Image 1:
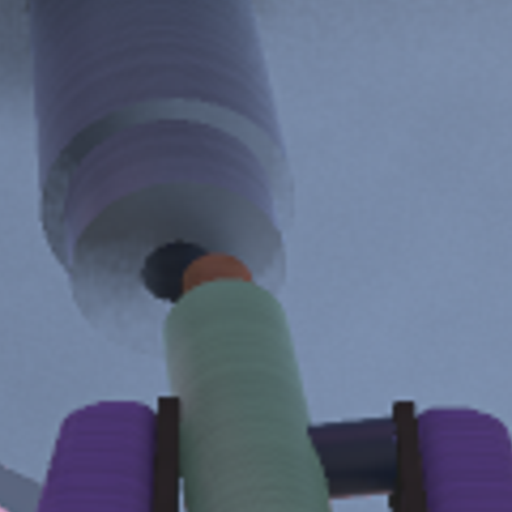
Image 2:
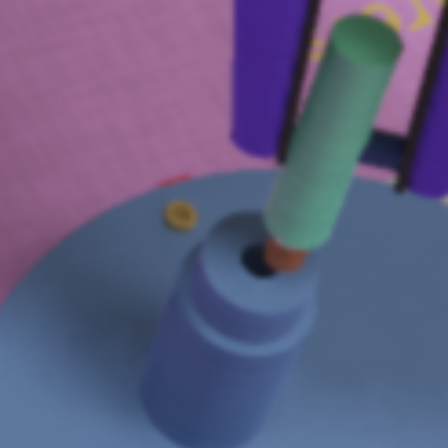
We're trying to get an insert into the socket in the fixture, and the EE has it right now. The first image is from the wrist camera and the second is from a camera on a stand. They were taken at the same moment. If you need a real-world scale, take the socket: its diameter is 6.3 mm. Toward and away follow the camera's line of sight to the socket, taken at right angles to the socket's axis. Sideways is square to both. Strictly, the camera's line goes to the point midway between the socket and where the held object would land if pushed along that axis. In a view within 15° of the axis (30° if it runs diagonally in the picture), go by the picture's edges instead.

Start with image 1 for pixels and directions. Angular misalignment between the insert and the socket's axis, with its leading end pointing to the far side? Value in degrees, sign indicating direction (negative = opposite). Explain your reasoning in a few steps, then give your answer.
If it were straight, the insert would be seen about 38° from end-on
It's seen about 30° from end-on
Its tail end leans 38 - 30 = 8° to the near side, so its leading end points to the far side
=> 8

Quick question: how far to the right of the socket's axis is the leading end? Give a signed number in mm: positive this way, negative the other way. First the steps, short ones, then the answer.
Leading end at x=216, y=283, socket at x=178, y=272
Gap along the axis ≈ 2.3 mm
Pushed straight in, it lands at x=214, y=267
Its miss has a component of 35.8 px right
Scale that way ≈ 11.86 px/mm
Offset = 35.8 / 11.86 = 3.0 mm
=> 3.0

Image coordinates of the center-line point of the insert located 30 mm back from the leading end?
x=254, y=492

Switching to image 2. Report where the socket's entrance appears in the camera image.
x=260, y=261

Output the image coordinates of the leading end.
x=283, y=257

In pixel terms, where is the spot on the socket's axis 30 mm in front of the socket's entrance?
x=308, y=149

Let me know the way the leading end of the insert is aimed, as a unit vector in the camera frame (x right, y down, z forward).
[-0.14, 0.68, 0.72]

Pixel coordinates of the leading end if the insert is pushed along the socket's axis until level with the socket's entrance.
x=280, y=265

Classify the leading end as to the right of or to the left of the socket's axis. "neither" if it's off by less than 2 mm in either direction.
right

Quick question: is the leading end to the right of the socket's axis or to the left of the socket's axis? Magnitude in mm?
right, 2.9 mm
